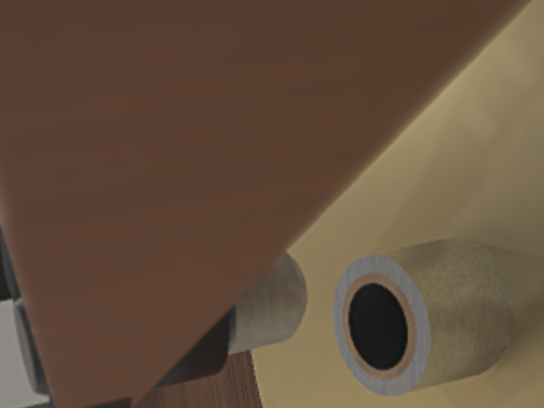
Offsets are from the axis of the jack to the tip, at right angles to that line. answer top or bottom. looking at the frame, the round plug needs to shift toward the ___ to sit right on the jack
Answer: bottom
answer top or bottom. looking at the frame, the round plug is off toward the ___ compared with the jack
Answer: top
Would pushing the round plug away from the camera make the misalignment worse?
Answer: No
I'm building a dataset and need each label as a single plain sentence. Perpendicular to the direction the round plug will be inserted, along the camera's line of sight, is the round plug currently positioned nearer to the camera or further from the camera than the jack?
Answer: It is positioned nearer to the camera.
